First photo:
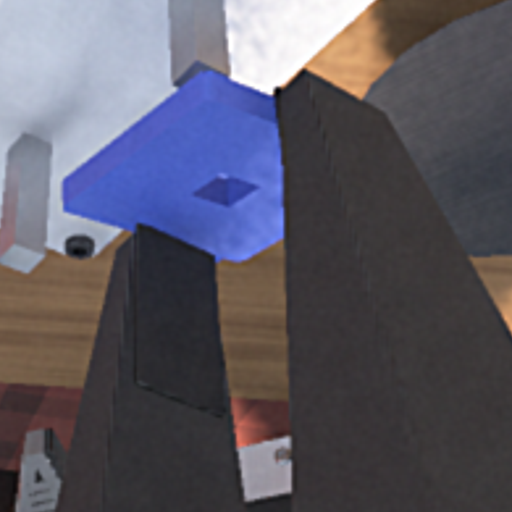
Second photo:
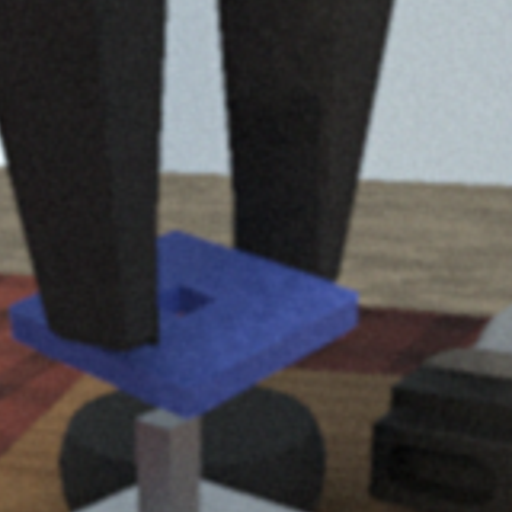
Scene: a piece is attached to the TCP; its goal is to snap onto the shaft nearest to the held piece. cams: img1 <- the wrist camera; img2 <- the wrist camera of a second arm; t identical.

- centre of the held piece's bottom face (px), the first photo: [222, 161]
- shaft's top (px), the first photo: [201, 81]
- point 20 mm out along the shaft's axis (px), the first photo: [208, 181]
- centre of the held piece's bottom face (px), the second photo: [180, 331]
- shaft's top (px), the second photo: [167, 417]
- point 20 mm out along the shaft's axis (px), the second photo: [164, 285]
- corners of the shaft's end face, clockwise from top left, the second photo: [135, 418], [165, 406], [199, 416], [169, 428]
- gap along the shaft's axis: 14.0 mm
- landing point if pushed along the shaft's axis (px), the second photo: [182, 424]
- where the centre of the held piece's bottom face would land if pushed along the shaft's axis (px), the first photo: [217, 93]
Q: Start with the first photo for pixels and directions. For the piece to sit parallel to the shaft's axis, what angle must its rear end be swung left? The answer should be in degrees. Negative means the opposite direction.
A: 1
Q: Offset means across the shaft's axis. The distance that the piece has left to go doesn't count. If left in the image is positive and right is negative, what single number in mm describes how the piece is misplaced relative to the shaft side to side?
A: -2.3 mm
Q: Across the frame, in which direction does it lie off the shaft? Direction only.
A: right
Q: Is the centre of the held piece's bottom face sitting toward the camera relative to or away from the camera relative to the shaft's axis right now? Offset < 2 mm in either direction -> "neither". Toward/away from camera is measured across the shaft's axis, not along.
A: away
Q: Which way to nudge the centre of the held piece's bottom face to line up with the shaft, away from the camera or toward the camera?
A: toward
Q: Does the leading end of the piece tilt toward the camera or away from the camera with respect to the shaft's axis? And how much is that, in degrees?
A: toward, 10°
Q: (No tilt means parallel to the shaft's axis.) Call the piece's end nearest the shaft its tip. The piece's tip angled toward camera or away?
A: toward
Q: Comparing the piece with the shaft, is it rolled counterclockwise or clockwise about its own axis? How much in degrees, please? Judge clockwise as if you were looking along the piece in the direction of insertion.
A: clockwise, 2°
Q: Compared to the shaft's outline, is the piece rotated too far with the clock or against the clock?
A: with
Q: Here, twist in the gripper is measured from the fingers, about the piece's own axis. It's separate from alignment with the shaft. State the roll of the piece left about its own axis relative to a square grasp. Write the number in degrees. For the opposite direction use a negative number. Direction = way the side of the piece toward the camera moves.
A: -1
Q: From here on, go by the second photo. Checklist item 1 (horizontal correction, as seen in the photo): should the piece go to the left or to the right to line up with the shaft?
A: Left
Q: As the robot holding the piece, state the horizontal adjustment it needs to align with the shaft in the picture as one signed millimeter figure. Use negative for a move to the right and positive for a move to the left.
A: +2.2 mm
